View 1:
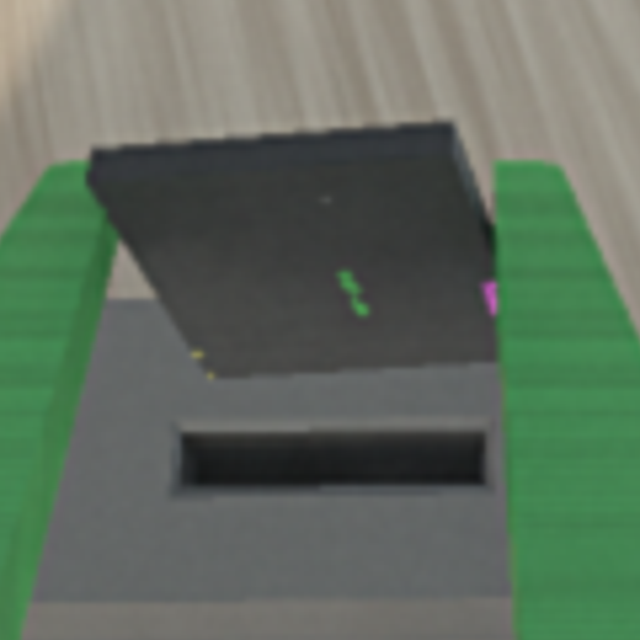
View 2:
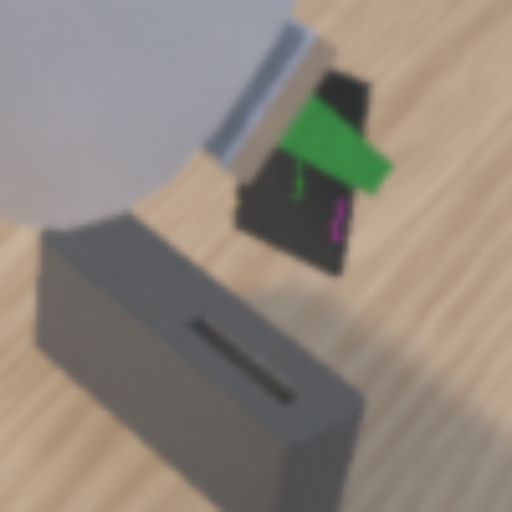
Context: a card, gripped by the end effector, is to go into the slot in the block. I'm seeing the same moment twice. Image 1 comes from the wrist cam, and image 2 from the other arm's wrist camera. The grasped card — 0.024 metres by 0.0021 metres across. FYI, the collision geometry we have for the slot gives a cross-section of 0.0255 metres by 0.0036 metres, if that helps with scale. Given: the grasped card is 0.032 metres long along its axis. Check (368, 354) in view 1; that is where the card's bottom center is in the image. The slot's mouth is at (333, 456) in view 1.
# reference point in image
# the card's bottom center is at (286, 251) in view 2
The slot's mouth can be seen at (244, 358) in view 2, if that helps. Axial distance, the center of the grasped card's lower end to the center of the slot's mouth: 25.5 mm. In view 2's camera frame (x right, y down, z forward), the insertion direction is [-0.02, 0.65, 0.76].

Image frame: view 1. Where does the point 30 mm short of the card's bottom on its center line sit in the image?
(275, 164)

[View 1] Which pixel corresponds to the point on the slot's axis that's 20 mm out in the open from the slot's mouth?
(324, 400)

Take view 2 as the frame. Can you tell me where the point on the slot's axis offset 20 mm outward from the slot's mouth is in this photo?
(260, 270)

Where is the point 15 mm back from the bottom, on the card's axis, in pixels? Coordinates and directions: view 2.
(297, 165)

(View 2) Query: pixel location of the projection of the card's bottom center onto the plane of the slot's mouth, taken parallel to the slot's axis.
(264, 365)

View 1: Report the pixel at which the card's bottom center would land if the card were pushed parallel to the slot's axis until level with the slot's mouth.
(375, 430)

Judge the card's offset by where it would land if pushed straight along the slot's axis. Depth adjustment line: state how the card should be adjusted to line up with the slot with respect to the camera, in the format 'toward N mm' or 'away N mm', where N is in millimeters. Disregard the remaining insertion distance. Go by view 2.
away 1.0 mm

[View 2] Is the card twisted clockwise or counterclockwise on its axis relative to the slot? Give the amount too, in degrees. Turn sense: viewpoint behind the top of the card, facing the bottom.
Clockwise, 0.5 deg

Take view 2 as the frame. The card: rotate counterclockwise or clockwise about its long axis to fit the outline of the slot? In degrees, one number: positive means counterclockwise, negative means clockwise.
0.5

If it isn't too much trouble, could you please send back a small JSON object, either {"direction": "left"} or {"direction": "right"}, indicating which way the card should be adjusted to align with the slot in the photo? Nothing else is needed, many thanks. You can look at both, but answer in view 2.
{"direction": "left"}

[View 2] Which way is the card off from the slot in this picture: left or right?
right

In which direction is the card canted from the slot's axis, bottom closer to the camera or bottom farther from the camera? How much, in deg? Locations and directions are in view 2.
Closer, 12.5 deg

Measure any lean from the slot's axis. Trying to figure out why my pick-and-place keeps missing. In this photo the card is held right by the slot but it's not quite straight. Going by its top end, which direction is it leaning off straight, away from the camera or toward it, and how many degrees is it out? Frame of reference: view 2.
Away from the camera, 12.5°
